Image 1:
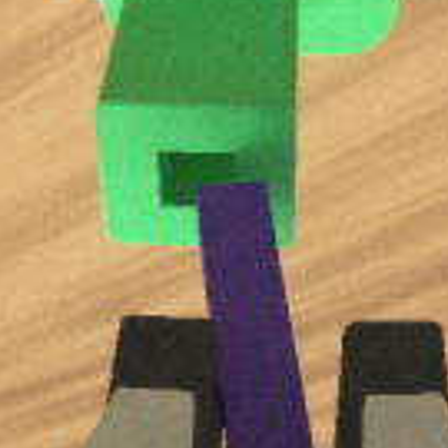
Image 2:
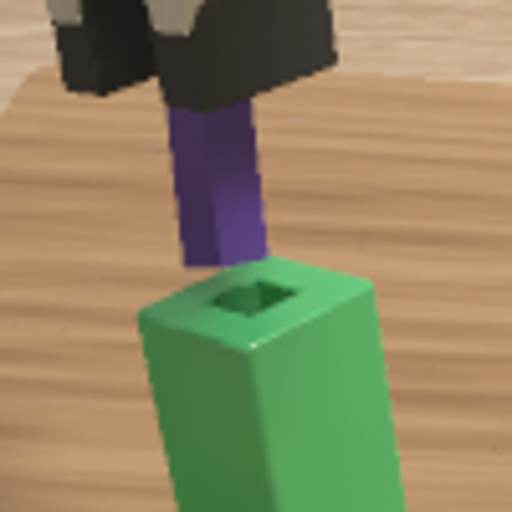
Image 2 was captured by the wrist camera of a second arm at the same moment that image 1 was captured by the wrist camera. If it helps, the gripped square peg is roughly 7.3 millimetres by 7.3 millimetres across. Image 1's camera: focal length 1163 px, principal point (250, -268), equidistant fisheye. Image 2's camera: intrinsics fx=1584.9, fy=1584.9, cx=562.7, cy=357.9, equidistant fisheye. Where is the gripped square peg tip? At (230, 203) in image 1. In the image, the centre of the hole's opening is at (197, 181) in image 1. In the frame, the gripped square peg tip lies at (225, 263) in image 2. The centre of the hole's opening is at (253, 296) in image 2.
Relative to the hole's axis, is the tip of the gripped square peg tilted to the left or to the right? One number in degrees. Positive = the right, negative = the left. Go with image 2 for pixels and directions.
-3
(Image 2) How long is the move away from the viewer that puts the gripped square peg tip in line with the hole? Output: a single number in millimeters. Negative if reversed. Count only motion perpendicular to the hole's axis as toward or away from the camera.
-2.9
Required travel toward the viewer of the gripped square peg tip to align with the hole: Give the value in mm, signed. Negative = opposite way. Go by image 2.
+2.9
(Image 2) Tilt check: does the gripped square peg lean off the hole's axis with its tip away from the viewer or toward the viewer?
Toward
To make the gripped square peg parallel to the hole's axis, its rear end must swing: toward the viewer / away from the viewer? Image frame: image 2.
Toward
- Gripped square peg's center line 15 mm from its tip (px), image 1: (249, 324)
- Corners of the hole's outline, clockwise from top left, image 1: (158, 152), (234, 155), (234, 209), (162, 206)
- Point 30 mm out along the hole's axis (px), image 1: (172, 399)
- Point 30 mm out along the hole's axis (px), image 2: (213, 48)
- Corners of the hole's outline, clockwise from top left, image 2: (206, 302), (256, 278), (300, 290), (250, 315)
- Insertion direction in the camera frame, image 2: [0.08, 0.90, 0.43]
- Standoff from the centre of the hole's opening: 3.6 mm
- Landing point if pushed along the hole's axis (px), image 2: (230, 291)
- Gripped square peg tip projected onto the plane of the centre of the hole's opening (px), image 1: (232, 181)
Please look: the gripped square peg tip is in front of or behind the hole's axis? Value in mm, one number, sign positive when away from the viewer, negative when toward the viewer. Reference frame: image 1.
-0.6
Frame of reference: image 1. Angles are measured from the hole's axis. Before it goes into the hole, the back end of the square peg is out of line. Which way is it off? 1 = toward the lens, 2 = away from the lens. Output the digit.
2
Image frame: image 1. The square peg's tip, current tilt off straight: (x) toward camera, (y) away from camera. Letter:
x
